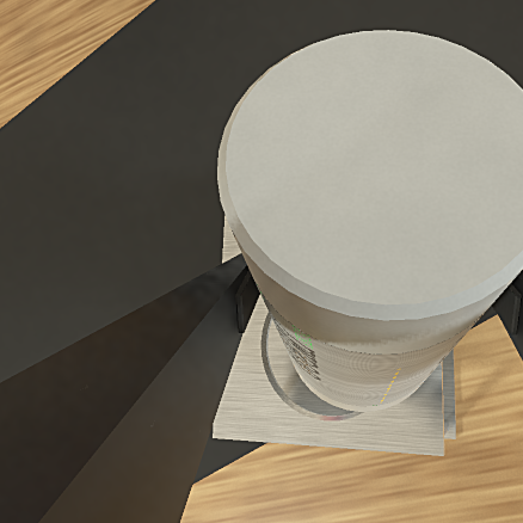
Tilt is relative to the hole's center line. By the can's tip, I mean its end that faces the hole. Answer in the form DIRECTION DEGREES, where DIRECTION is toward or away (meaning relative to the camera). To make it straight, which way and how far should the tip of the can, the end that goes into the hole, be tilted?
toward 17

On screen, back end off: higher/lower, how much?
Higher, 14°

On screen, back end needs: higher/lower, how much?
Lower, 14°

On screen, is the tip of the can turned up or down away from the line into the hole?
down

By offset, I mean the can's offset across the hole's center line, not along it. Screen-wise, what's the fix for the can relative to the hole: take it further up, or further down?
Take it further down on the screen.

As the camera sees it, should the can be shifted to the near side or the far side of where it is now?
the far side

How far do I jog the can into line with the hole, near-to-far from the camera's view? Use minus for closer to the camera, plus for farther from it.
+20 mm

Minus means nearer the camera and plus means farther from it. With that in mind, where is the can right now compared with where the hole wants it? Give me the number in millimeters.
-20 mm
